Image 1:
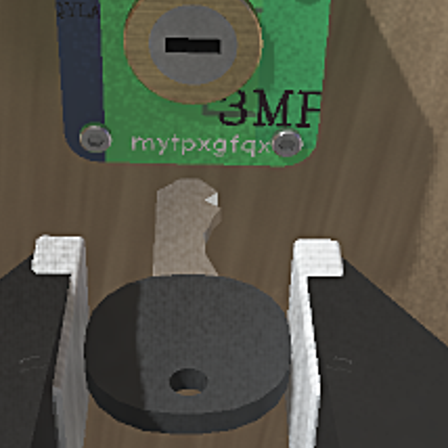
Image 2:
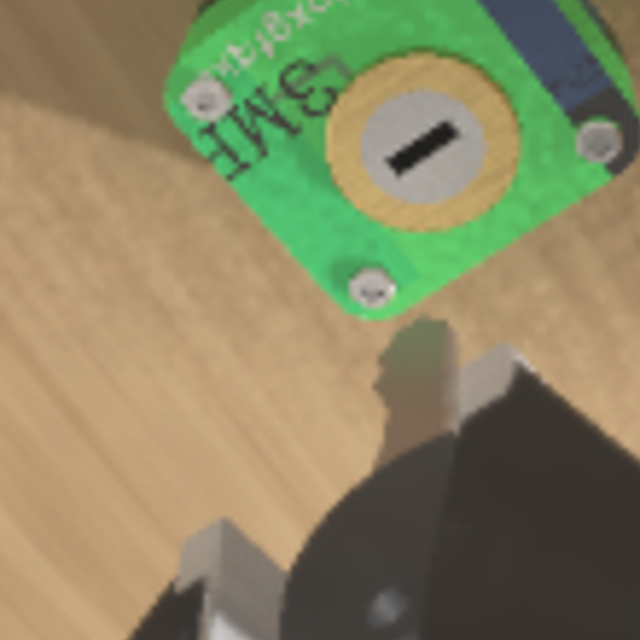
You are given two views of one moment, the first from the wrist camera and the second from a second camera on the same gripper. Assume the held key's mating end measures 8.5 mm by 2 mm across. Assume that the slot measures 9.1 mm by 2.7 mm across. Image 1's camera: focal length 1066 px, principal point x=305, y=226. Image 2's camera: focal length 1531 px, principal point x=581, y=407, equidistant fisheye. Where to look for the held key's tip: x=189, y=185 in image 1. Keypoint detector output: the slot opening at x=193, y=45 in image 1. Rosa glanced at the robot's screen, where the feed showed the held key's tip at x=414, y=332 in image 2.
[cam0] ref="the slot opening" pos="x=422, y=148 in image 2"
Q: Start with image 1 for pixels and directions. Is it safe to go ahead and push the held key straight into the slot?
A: Yes. It's lined up and straight, so slide it straight in.
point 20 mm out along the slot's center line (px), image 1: x=192, y=106
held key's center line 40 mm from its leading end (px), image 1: x=188, y=401
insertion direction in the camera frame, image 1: [-0.08, -0.59, 0.81]
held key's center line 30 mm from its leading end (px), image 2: x=405, y=540
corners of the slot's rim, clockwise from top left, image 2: x=384, y=160, x=447, y=118, x=461, y=135, x=398, y=177
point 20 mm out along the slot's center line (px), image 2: x=418, y=228
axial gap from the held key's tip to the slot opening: 41 mm
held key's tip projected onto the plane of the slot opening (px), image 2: x=422, y=146
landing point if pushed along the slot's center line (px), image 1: x=192, y=46
